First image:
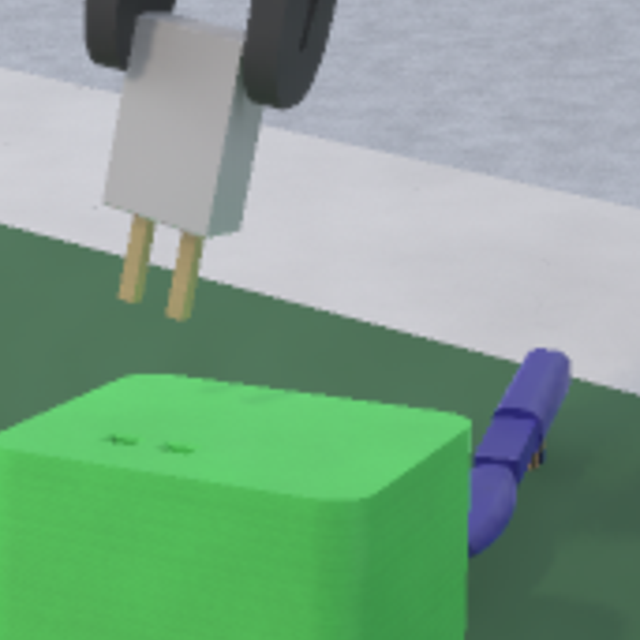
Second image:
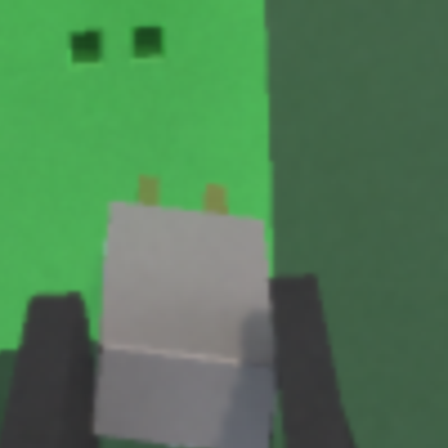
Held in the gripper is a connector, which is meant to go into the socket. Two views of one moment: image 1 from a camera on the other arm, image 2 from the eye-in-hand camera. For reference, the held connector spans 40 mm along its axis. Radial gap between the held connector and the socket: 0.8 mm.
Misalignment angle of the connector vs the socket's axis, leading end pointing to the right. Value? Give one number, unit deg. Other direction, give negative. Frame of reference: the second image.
9.5
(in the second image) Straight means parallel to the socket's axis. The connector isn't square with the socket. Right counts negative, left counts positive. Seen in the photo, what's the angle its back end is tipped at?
9.5°
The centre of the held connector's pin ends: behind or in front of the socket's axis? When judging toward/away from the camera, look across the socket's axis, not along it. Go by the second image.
behind
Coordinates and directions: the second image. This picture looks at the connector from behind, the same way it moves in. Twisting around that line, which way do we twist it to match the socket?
Counterclockwise.
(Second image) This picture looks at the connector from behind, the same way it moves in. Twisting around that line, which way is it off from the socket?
Clockwise.
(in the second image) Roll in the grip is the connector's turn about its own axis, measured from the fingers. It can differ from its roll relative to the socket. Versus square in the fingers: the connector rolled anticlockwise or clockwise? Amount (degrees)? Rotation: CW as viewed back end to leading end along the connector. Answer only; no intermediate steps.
clockwise, 11.6°
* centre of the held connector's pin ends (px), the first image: (153, 308)
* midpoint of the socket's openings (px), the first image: (150, 443)
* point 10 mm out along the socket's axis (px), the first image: (151, 369)
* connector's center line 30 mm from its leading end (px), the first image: (192, 97)
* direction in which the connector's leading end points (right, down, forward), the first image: [-0.16, 0.97, 0.18]
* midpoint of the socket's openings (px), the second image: (117, 46)
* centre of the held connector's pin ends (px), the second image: (181, 190)
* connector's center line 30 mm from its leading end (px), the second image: (183, 339)
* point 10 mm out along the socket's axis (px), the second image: (128, 79)
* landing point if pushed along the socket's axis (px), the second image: (159, 130)
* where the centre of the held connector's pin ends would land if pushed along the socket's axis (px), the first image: (151, 419)
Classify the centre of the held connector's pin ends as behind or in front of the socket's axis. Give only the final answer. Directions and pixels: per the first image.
behind
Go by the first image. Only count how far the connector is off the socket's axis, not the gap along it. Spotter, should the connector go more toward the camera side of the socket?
Yes
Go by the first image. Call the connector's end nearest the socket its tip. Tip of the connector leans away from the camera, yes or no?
Yes
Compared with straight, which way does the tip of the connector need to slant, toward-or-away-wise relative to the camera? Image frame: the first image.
Toward the camera
